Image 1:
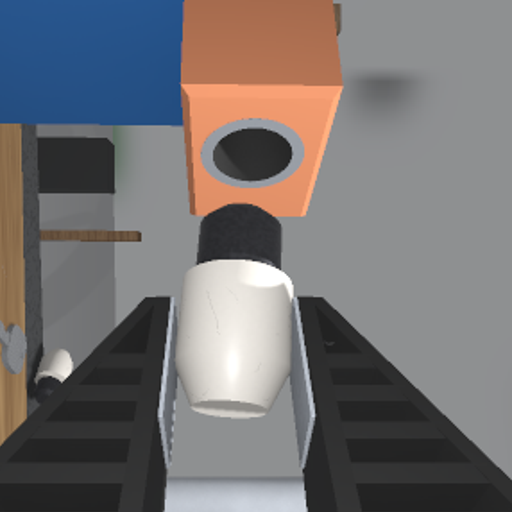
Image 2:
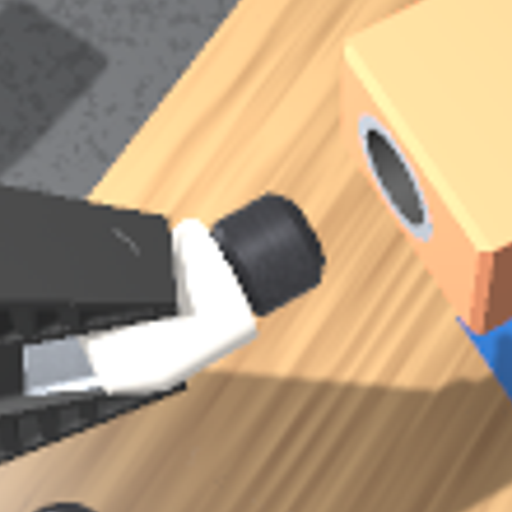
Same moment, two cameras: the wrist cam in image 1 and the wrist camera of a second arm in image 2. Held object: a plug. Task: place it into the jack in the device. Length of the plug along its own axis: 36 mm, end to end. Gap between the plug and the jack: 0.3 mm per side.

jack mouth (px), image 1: (252, 156)
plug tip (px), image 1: (241, 219)
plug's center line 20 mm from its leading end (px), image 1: (235, 316)
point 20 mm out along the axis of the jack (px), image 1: (254, 242)
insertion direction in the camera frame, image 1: [0.00, -0.92, 0.39]
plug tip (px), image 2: (306, 230)
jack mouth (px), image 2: (394, 177)
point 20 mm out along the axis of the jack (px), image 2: (277, 239)
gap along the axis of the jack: 15.1 mm
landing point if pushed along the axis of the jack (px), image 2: (393, 184)
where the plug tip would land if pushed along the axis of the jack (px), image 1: (240, 156)

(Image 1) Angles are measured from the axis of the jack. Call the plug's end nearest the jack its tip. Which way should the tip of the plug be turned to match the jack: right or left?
Left

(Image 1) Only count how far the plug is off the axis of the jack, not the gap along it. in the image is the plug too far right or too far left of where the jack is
too far left

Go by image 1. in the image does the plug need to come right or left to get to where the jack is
right

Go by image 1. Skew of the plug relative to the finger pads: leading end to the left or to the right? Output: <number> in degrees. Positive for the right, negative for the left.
+4

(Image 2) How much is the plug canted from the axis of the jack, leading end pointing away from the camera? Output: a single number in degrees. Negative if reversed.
-3
